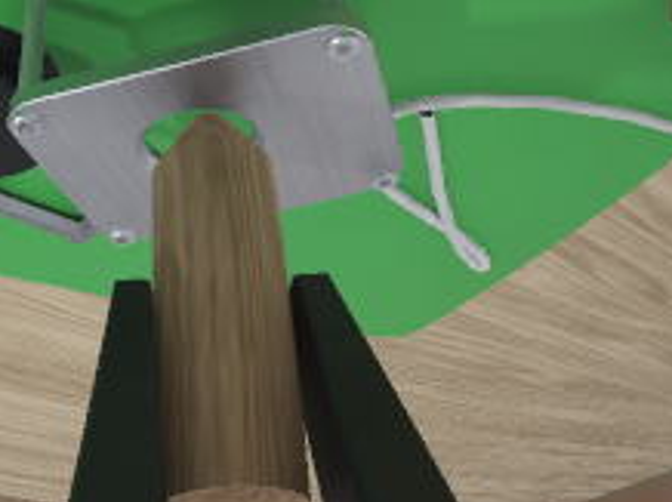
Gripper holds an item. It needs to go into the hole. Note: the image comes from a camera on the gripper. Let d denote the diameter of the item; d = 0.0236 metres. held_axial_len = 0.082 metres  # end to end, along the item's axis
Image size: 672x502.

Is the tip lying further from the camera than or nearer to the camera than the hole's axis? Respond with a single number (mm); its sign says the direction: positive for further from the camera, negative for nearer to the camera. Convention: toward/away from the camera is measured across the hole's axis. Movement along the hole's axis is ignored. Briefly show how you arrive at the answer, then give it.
Tip at [209, 125], hole at [200, 147]
Gap along the axis ≈ 1.7 mm
Pushed straight in, it lands at [209, 118]
Its miss has a component of 27.6 px nearer to the camera
Scale that way ≈ 2.68 px/mm
Offset = 27.6 / 2.68 = 10.3 mm
Answer: -10.3

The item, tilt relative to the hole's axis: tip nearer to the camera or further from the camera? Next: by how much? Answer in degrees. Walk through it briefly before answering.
Tip at [209, 125]
50 mm back along its center line: [222, 336]
If it were straight, that would be at [223, 356]
The difference has a component of 16.5 px nearer to the camera
At about 2.02 px/mm, that's 16.5 / 2.02 = 8.2 mm
Its back end leans asin(8.2 / 50) = 9° that way, so its tip points further from the camera
Answer: Further, 9 deg

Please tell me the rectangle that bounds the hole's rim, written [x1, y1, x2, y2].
[145, 114, 255, 176]

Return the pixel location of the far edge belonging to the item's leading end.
[210, 138]

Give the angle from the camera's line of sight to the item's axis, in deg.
46 deg

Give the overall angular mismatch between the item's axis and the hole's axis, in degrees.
9 deg
